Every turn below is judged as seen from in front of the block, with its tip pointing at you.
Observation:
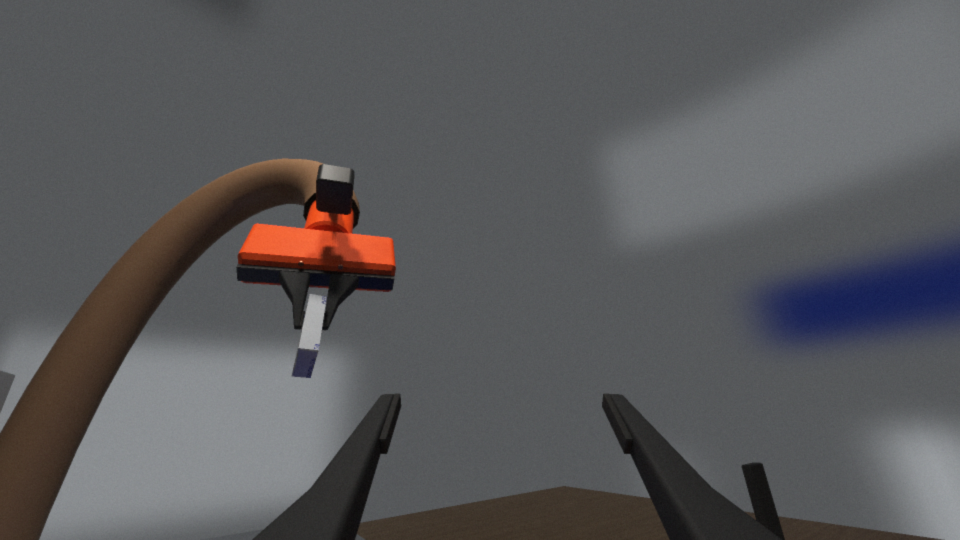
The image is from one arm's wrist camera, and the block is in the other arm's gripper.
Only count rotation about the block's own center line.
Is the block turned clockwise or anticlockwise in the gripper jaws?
clockwise
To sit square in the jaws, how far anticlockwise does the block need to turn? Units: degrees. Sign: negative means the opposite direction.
+9
